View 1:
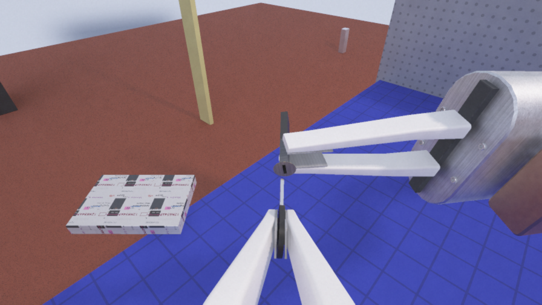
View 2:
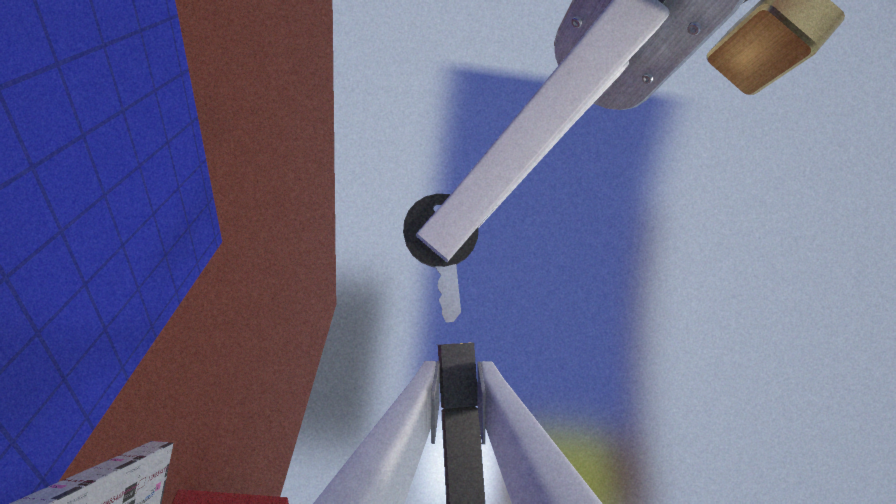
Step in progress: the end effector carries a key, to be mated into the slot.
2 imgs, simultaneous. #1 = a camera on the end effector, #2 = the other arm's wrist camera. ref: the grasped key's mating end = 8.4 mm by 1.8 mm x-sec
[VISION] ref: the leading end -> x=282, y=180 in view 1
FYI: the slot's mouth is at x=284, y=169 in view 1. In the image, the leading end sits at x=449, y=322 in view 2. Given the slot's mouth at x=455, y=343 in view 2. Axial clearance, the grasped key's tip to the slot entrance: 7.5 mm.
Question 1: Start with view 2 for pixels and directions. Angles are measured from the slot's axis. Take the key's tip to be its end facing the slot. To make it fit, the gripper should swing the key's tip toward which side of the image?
Left
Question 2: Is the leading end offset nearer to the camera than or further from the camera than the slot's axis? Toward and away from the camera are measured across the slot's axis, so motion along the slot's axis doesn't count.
further
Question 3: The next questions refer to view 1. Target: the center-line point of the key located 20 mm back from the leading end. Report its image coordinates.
x=281, y=209
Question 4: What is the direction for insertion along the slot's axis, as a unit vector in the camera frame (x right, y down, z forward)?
[0.05, -0.73, 0.69]
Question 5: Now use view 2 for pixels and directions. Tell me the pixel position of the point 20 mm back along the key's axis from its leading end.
x=444, y=265
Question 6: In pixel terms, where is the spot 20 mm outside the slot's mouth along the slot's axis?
x=452, y=285
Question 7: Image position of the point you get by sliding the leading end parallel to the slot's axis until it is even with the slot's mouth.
x=451, y=344
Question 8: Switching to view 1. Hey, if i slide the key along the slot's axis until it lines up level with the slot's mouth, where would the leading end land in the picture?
x=282, y=170
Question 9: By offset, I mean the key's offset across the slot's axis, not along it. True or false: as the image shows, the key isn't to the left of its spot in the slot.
False
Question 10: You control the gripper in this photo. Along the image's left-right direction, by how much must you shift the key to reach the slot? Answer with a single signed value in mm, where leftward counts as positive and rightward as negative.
-1 mm
